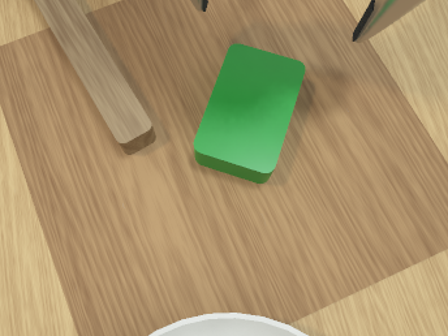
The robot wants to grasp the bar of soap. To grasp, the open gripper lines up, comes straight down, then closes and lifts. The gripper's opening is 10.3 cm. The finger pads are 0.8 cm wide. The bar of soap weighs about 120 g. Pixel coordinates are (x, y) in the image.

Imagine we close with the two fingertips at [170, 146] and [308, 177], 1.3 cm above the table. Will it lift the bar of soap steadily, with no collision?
Yes
